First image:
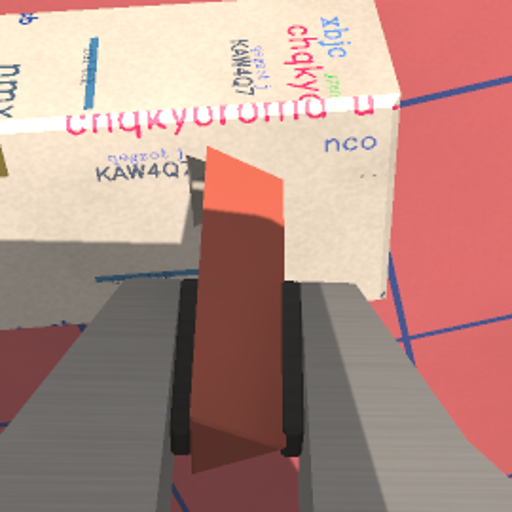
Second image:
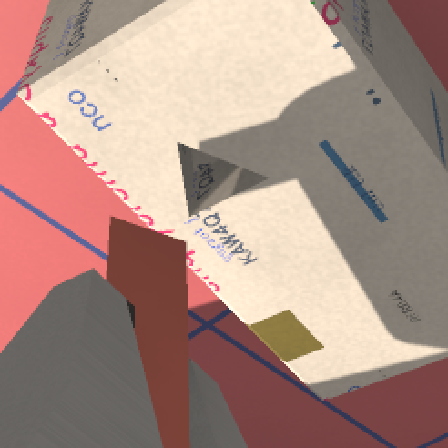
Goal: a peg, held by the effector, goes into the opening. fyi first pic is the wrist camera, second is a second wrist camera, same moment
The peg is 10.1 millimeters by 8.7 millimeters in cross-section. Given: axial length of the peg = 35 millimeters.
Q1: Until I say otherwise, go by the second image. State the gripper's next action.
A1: Tilt the peg's back end 6 degrees to the left, pivoting on its tip. Turn it 4 degrees anticlockwise, as seen from its back end. Move the peg 8 mm to the right and 5 mm nearer to the camera. Then slide it straight in.
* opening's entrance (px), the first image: (218, 190)
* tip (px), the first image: (232, 176)
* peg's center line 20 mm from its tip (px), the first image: (227, 316)
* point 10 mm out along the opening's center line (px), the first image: (221, 246)
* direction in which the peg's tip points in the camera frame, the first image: [-0.01, -0.71, 0.70]
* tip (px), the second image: (138, 242)
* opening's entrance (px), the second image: (211, 180)
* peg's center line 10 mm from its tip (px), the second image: (136, 305)
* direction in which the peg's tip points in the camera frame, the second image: [-0.01, -0.71, 0.70]
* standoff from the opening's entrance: 8 mm
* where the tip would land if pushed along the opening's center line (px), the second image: (146, 199)
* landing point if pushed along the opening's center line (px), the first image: (229, 133)
